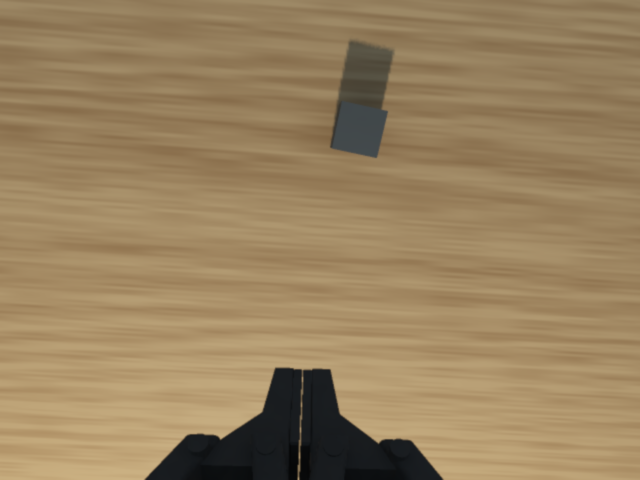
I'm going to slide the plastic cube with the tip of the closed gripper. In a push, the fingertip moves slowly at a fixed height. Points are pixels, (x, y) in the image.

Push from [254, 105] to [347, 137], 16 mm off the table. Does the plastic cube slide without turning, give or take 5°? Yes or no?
No
